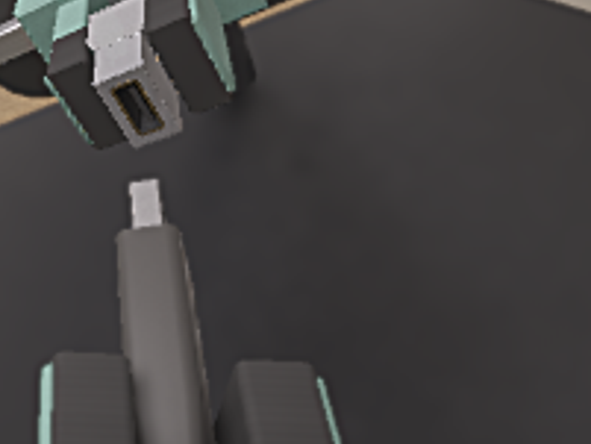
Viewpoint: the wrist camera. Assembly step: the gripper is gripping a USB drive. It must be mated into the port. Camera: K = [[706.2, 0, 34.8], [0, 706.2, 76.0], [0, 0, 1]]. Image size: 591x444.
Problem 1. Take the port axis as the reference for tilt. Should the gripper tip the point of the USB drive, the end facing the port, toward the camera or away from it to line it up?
Away from it

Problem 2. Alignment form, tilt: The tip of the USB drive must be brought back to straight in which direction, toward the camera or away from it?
The tip must be brought back 5.1° away from the camera.

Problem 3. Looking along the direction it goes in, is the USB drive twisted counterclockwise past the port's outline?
No.

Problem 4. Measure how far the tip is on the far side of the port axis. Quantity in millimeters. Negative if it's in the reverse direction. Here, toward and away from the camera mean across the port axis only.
1.0

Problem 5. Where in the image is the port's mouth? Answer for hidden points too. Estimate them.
(137, 108)

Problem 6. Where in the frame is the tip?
(149, 203)

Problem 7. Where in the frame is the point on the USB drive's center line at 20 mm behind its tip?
(160, 304)

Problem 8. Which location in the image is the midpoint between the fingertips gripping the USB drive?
(171, 402)

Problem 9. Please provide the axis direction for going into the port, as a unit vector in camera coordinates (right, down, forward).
[0.11, -0.56, 0.82]

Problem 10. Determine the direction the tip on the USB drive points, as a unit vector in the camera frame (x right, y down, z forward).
[0.05, -0.63, 0.78]

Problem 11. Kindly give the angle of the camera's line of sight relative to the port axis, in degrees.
36.5°

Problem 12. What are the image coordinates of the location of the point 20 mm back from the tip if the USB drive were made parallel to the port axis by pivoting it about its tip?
(152, 297)
